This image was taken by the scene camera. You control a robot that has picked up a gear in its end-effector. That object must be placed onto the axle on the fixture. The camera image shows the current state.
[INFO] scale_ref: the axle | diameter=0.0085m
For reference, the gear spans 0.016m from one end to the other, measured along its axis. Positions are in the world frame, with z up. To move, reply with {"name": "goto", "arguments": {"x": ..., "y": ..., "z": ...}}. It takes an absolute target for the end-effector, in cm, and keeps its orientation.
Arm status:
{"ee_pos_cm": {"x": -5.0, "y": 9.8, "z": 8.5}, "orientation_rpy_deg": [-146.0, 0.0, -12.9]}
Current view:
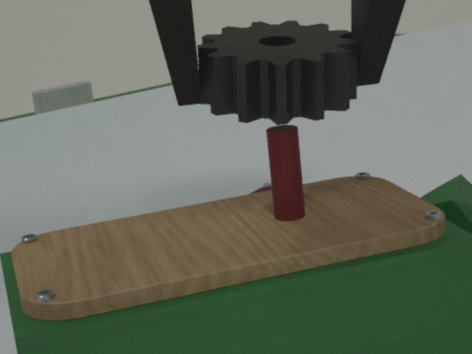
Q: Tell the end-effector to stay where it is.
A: {"name": "goto", "arguments": {"x": -5.0, "y": 9.8, "z": 8.5}}
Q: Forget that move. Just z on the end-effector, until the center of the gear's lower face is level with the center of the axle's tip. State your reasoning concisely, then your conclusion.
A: Now at {"x": -5.0, "y": 9.8, "z": 8.5}
Move by {"x": 0.0, "y": 0.0, "z": -0.8}
x: -5.0 + 0.0 = -5.0
y: 9.8 + 0.0 = 9.8
z: 8.5 - 0.8 = 7.7
=> {"name": "goto", "arguments": {"x": -5.0, "y": 9.8, "z": 7.7}}
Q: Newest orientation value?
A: [-146.0, 0.0, -12.9]
